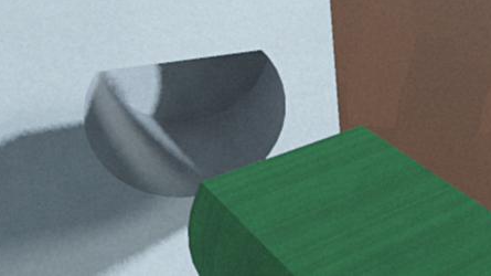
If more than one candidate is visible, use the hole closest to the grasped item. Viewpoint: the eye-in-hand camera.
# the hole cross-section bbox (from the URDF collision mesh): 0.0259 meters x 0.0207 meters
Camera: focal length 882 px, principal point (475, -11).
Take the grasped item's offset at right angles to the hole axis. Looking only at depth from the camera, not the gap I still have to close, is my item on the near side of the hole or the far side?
It's on the far side.

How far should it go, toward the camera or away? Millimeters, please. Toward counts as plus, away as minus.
+2.2 mm

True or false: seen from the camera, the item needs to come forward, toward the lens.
True

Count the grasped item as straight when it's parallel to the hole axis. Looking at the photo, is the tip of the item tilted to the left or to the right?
To the left.

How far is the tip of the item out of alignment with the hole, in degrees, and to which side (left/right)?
21.3 degrees, left

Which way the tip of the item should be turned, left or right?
It should be turned to the right.

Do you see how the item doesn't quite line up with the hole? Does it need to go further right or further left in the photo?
It needs to go further left.

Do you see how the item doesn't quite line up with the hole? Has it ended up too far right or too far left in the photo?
It's ended up too far right.
